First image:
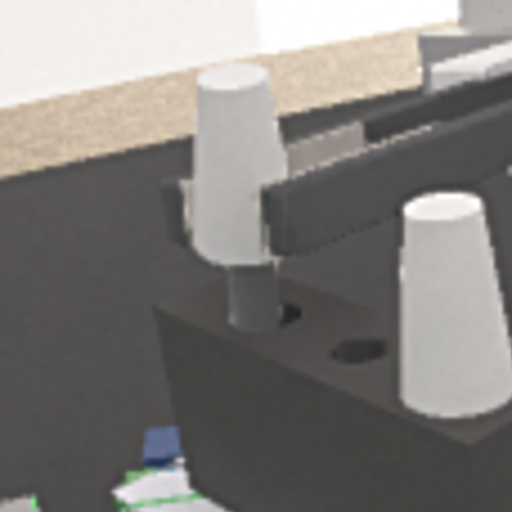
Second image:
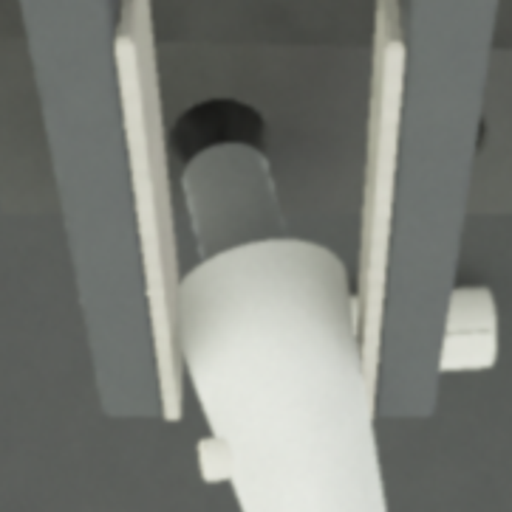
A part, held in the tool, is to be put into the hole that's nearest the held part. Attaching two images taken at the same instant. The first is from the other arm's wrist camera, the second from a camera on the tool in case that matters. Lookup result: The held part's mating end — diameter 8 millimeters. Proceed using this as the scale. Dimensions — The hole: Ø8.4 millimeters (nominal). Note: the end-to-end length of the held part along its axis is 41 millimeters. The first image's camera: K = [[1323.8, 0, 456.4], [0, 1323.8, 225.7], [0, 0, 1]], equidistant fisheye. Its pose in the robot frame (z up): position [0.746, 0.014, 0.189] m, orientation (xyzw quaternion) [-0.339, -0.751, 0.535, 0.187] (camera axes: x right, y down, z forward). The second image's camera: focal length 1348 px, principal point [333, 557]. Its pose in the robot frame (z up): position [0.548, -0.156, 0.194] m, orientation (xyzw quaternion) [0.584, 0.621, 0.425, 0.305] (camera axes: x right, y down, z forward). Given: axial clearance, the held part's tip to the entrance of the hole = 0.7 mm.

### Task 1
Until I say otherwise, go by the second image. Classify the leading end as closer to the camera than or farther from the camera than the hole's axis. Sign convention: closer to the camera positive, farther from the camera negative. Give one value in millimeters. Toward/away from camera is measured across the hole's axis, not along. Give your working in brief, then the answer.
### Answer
The second image: leading end at [224, 172], hole at [220, 136]
The first image: leading end at [257, 320], hole at [274, 314]
Let g be the gap along the axis, d the offset away from the second image's camera, and s the offset to the right in the second image
s ≈ 0.0 mm
In the second image it looks 3.1 mm out along the axis: 0.71 g + 0.7 d = 3.1
In the first image it looks -0.4 mm out along the axis: 0.91 g - 0.27 d - 0.3 s = -0.4
Solving: g = 0.7 mm, d = 3.7 mm
=> -3.7

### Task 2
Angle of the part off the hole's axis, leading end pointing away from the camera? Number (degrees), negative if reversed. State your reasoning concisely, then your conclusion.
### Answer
Leading end at [224, 172]
30 mm back along its center line: [300, 450]
If it were straight, that would be at [254, 445]
The difference has a component of 12.6 px farther from the camera
At about 6.35 px/mm, that's 12.6 / 6.35 = 2.0 mm
Its rear end leans asin(2.0 / 30) = 4° that way, so its leading end points closer to the camera
=> -4

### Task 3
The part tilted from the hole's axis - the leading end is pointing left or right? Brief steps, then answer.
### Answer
Leading end at [224, 172]
30 mm back along its center line: [300, 450]
If it were straight, that would be at [254, 445]
The difference has a component of 45.6 px right
At about 12.06 px/mm, that's 45.6 / 12.06 = 3.8 mm
Its rear end leans asin(3.8 / 30) = 7° that way, so its leading end points left
=> Left

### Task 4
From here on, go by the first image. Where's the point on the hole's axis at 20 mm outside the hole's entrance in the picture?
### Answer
[257, 195]

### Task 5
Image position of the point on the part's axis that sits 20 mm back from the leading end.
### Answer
[244, 205]

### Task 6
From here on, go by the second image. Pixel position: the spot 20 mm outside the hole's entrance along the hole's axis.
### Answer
[239, 314]

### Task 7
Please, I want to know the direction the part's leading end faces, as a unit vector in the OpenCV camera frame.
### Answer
[-0.24, -0.89, 0.38]

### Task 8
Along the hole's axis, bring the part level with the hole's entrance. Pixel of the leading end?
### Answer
[223, 166]

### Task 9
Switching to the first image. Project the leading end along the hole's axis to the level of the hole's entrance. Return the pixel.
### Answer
[258, 324]

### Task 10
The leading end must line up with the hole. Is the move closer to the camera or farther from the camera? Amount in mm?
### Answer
2.5 mm farther

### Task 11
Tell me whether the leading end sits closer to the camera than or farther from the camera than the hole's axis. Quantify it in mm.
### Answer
2.5 mm closer
